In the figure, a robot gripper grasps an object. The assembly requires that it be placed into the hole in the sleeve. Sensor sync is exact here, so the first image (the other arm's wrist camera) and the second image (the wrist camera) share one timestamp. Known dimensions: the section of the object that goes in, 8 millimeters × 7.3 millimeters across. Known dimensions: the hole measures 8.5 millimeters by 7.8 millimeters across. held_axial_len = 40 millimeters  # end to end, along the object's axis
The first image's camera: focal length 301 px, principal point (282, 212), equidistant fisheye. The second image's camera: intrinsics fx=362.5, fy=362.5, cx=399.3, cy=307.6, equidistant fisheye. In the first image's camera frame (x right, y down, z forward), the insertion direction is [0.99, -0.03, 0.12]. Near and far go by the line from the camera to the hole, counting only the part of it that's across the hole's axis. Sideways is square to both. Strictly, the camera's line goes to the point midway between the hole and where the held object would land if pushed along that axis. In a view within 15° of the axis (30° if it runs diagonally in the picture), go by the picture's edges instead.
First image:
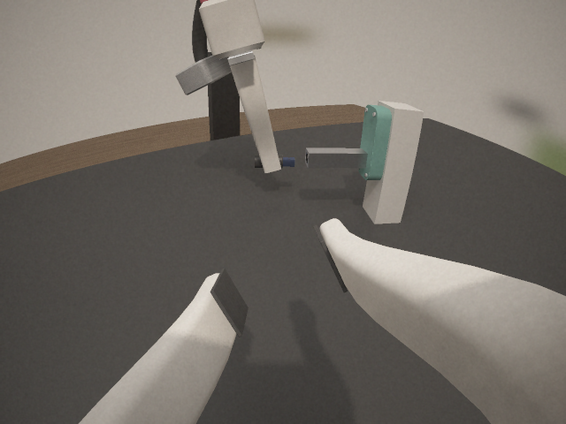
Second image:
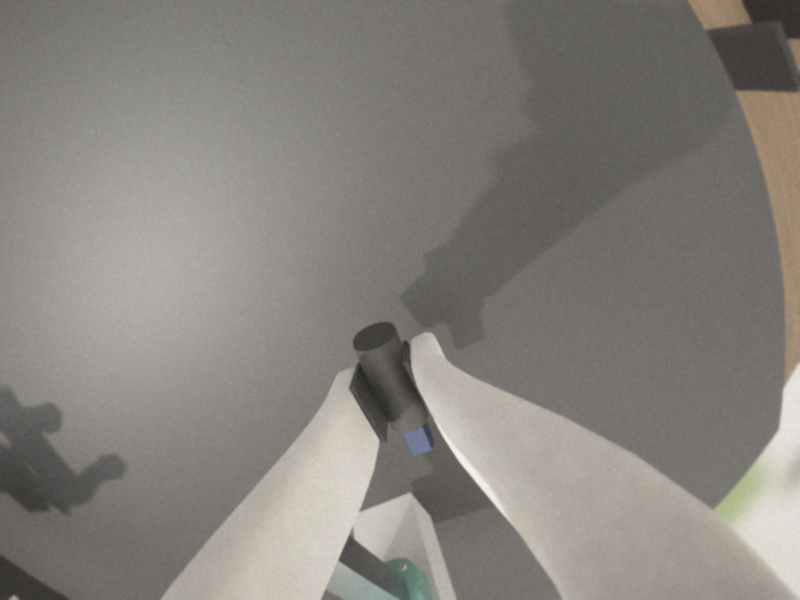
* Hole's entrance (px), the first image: (306, 157)
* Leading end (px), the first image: (294, 161)
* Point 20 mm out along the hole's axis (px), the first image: (283, 157)
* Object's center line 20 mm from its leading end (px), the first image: (274, 161)
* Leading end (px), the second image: (421, 444)
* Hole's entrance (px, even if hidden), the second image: (314, 546)
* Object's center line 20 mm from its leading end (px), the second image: (400, 396)
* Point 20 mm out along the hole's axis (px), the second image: (271, 513)
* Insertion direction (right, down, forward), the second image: [0.41, 0.81, 0.42]
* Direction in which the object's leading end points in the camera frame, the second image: [0.32, 0.86, 0.41]
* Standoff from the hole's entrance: 3.7 mm
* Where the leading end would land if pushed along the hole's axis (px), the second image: (425, 451)
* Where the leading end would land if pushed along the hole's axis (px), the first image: (298, 161)
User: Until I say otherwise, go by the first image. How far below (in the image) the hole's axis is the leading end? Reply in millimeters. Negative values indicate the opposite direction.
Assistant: 3.7
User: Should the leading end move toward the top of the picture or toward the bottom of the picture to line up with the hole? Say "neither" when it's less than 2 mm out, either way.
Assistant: Up
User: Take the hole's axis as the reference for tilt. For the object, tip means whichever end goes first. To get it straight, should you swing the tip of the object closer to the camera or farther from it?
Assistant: farther
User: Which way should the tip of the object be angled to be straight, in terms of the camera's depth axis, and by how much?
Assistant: Away from the camera, 6°
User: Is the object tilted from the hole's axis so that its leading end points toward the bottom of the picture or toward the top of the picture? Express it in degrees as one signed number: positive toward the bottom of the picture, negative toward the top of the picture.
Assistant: 2
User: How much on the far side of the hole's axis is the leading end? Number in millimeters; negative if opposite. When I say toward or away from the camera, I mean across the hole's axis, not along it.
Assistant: 44.6
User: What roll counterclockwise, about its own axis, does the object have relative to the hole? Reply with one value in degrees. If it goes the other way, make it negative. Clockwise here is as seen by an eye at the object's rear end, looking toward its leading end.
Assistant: -4
